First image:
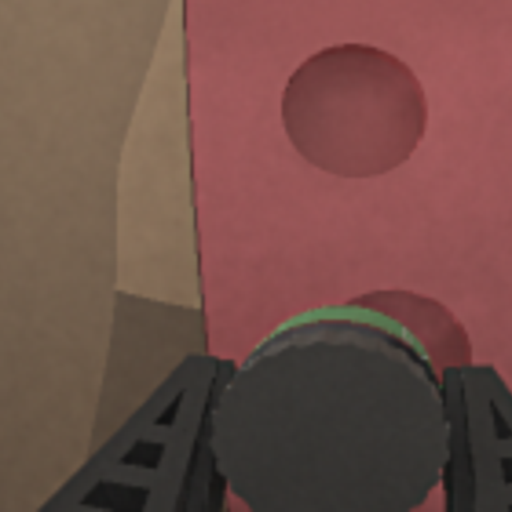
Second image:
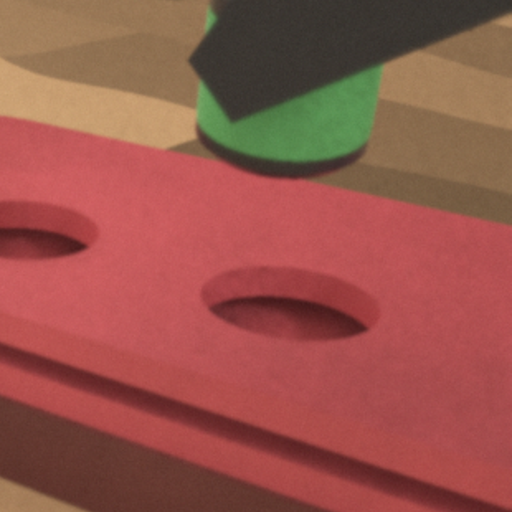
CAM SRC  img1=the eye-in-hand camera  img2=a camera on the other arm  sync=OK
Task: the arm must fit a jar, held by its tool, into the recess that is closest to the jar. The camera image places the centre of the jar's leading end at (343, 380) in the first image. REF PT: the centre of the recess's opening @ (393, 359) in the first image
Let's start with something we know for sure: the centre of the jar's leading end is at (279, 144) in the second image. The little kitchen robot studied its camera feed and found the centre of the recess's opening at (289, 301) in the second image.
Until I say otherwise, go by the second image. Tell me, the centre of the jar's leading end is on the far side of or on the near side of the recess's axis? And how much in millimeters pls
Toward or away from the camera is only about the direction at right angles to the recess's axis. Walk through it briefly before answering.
Leading end at (279, 144), recess at (289, 301)
Gap along the axis ≈ 34.5 mm
Pushed straight in, it lands at (256, 326)
Its miss has a component of 28.5 px to the near side
Scale that way ≈ 2.34 px/mm
Offset = 28.5 / 2.34 = 12.2 mm
Answer: 12.2 mm to the near side
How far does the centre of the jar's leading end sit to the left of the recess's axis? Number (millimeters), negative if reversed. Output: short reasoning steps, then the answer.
Leading end at (279, 144), recess at (289, 301)
Gap along the axis ≈ 34.5 mm
Pushed straight in, it lands at (256, 326)
Its miss has a component of 29.0 px left
Scale that way ≈ 5.78 px/mm
Offset = 29.0 / 5.78 = 5.0 mm
Answer: 5.0
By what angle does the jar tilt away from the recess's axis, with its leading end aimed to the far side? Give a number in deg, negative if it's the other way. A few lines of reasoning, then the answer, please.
Leading end at (279, 144)
10 mm back along its center line: (286, 90)
If it were straight, that would be at (286, 87)
The difference has a component of 2.8 px to the near side
At about 1.76 px/mm, that's 2.8 / 1.76 = 1.6 mm
Its back end leans asin(1.6 / 10) = 9° that way, so its leading end points to the far side
Answer: 9
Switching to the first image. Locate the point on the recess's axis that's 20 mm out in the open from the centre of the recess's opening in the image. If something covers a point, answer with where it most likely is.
(410, 366)
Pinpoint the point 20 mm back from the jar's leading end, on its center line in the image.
(338, 404)
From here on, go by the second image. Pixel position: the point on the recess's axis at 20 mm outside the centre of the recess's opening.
(302, 201)
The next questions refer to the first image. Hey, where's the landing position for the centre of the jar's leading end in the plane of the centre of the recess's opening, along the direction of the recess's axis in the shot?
(326, 365)
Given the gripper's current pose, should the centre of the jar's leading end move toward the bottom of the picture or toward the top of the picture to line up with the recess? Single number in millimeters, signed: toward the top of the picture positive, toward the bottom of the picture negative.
1.2
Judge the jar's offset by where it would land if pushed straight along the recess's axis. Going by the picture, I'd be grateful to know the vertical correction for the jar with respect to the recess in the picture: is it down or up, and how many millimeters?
Up, 1.2 mm
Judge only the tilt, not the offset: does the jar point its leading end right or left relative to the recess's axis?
Right
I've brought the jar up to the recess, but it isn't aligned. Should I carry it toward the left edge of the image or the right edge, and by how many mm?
The right edge, 13.1 mm
